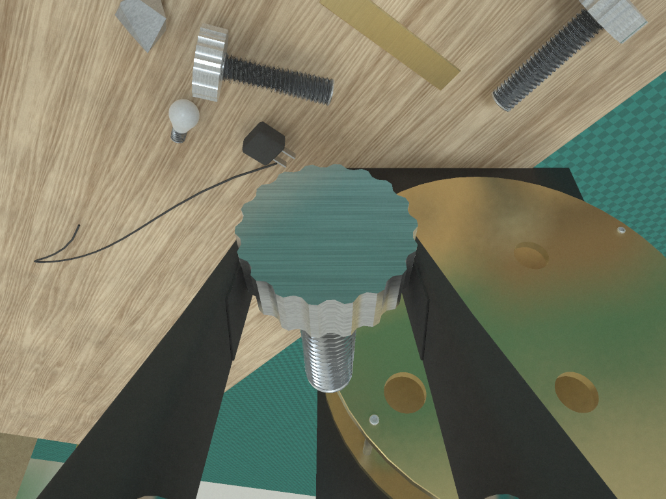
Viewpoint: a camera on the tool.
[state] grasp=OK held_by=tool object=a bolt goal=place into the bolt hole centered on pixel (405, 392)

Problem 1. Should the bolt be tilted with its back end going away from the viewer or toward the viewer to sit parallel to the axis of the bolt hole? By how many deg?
0 deg

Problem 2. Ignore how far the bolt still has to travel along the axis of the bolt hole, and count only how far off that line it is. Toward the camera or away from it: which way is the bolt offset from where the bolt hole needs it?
Toward

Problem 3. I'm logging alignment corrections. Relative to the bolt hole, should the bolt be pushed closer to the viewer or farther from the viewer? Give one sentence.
It should be pushed farther from the viewer.

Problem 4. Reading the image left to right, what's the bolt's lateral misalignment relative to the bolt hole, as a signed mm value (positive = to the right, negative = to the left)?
-35.7 mm

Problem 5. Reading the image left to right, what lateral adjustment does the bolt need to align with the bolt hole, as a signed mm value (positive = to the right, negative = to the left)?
+35.7 mm

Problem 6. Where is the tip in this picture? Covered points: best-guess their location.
[329, 370]

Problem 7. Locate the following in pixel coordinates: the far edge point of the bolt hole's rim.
[407, 372]

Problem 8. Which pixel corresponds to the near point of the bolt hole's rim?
[402, 412]

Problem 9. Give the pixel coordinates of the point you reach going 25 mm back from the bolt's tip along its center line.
[328, 343]

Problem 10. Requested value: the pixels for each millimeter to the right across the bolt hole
2.0

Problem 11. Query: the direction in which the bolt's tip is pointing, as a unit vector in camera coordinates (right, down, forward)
[0.00, 0.61, 0.79]

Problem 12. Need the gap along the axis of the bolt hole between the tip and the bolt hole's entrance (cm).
4.77

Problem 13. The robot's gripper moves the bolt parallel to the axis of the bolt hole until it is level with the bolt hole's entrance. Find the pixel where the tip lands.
[328, 410]

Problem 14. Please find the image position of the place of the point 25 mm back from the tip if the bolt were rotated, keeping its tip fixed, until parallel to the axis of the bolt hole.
[329, 343]
